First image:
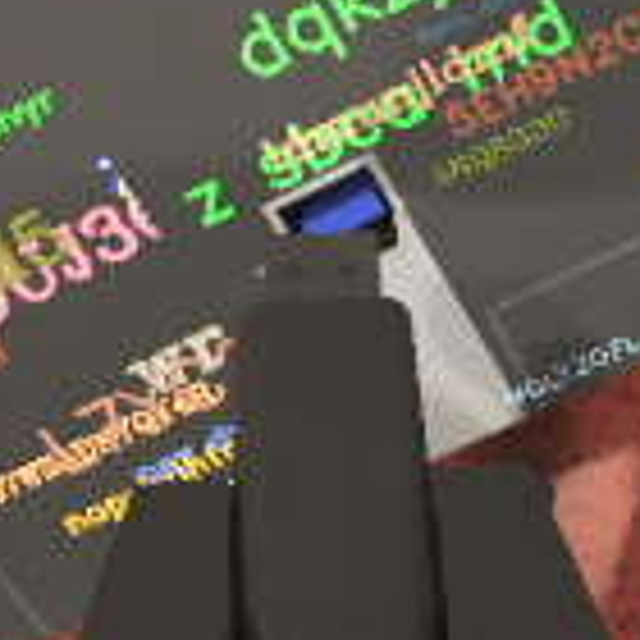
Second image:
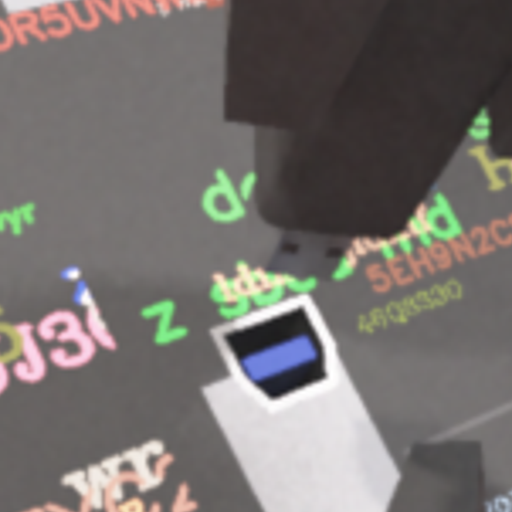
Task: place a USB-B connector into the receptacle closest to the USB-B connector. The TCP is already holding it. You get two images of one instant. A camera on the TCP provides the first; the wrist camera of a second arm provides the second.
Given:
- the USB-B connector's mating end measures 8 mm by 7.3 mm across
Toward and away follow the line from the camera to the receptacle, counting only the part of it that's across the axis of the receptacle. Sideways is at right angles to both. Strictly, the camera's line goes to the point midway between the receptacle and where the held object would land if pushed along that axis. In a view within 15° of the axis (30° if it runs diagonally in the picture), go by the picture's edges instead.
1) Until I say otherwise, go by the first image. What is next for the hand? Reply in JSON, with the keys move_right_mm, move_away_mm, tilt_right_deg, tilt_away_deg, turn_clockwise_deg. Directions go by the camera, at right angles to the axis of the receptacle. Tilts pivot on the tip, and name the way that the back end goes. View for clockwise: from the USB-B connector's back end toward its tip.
{"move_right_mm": 1.9, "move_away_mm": 4.4, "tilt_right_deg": 0, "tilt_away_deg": 0, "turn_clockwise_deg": -26}

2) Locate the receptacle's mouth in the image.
(343, 224)

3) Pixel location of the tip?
(321, 275)

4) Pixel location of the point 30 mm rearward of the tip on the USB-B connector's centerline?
(334, 527)

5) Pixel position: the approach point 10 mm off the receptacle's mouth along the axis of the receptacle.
(348, 287)

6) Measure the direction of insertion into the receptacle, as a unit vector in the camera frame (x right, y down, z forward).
[-0.06, -0.55, 0.83]

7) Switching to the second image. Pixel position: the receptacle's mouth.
(281, 355)

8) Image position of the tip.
(296, 238)

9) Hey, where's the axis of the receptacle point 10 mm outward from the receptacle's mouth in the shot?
(305, 314)

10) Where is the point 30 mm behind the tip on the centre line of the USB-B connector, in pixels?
(394, 45)

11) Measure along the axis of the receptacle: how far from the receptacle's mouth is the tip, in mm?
15 mm

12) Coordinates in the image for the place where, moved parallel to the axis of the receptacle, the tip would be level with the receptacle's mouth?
(260, 309)

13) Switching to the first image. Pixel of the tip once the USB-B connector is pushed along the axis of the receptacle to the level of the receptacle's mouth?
(317, 176)
